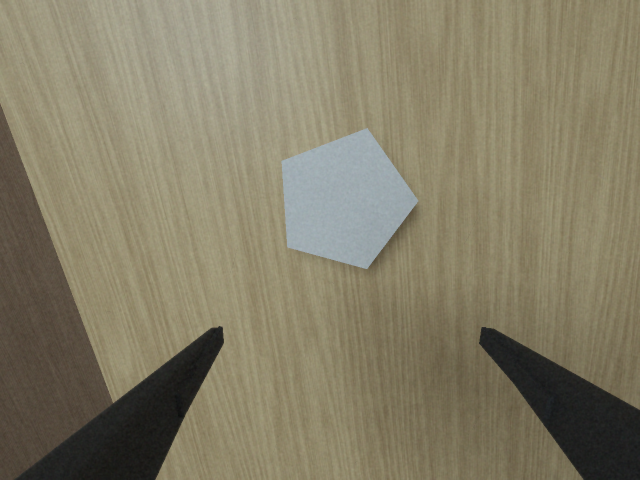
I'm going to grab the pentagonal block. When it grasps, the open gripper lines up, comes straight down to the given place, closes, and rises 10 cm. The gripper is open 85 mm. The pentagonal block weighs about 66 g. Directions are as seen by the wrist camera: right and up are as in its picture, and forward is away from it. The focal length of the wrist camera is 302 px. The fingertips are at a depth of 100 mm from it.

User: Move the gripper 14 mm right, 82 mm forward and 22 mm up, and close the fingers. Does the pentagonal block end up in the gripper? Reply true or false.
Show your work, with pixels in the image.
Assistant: Open fingertips: (290, 255) and (431, 255)
Their height above the table: 11 mm
Way in: clear.
The fingers overlap it by 7 mm from their tips.
They meet a corner or a slope.
That's too steep for friction to hold.
Answer: false
